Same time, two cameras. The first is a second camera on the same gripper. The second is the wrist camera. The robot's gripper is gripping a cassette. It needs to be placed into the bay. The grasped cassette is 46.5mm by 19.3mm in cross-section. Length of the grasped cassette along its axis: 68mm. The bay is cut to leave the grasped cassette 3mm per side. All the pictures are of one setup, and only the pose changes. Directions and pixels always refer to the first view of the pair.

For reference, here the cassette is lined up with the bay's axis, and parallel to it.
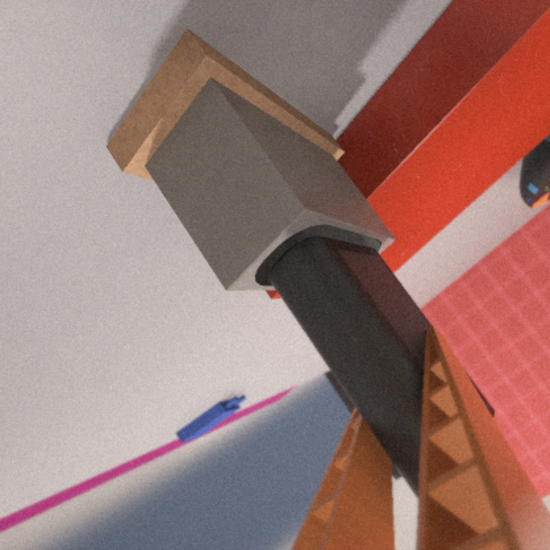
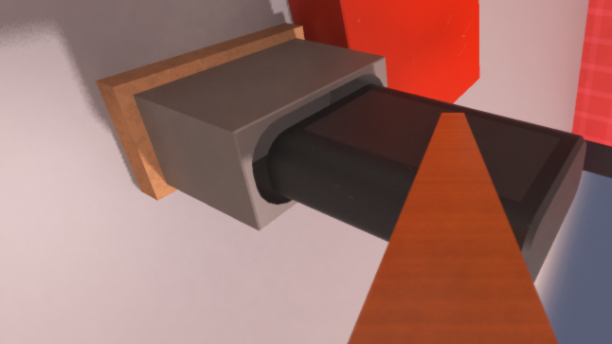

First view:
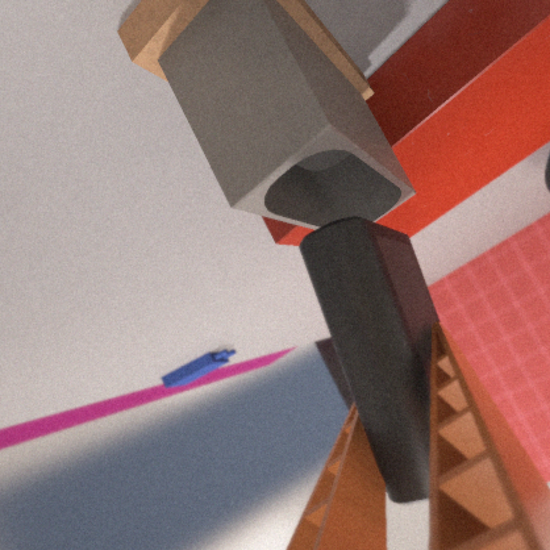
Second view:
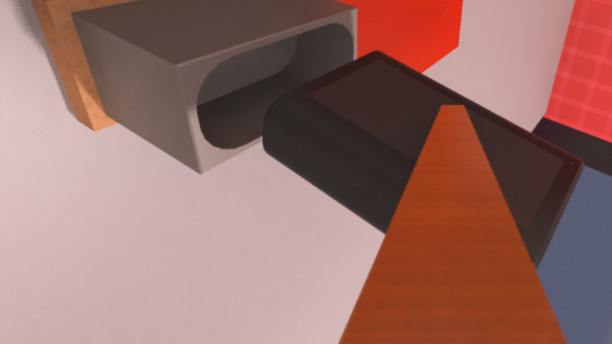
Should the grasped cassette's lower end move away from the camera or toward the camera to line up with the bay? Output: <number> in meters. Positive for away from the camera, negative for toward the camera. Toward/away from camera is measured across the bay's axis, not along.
-0.0045
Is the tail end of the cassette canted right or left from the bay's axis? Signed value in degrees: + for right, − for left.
-8
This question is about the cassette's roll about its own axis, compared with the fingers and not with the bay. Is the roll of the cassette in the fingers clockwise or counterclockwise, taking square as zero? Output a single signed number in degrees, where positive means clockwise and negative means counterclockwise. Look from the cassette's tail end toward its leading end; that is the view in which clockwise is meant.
0
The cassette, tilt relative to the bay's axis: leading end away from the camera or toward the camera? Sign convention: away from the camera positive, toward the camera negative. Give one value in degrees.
-4
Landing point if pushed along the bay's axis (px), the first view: (343, 207)

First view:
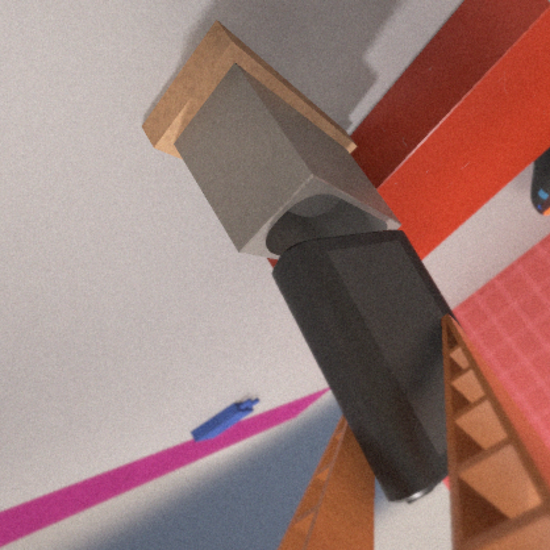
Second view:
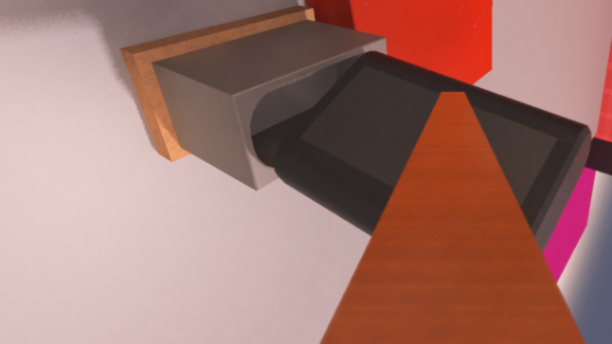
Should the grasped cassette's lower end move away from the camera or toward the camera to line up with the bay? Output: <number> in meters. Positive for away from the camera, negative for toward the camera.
0.0046
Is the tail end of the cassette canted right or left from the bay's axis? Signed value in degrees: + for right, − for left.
-4
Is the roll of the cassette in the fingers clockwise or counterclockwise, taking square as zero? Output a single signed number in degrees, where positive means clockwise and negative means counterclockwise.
-26
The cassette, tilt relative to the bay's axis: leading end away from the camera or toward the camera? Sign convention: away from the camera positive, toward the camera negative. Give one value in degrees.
-2
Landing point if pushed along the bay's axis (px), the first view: (330, 231)

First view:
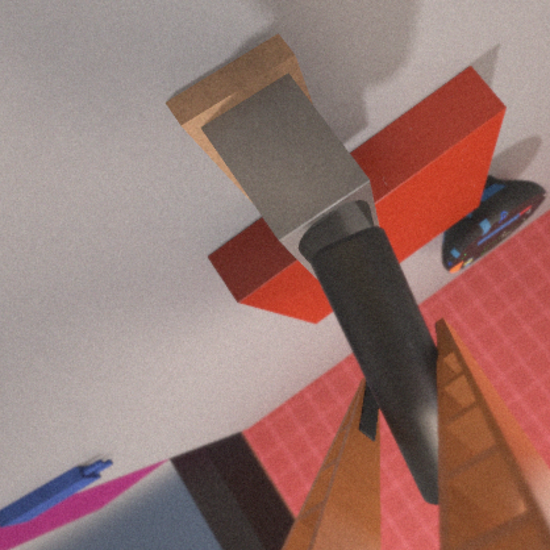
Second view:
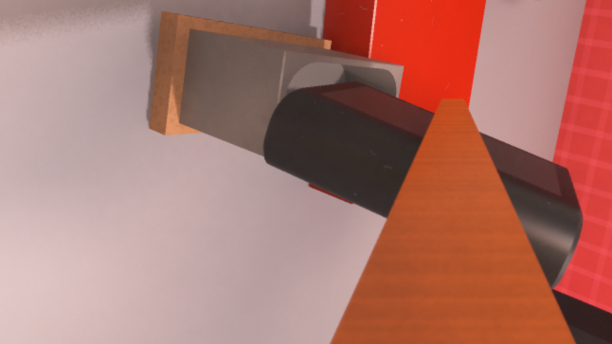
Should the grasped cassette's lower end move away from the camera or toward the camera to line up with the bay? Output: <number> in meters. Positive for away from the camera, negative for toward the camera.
0.0234
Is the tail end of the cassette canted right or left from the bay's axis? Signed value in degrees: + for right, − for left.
-11
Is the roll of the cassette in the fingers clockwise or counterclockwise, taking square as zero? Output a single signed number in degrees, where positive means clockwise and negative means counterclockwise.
21
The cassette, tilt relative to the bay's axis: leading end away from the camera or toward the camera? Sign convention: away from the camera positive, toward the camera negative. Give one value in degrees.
-16
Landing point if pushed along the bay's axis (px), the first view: (327, 219)
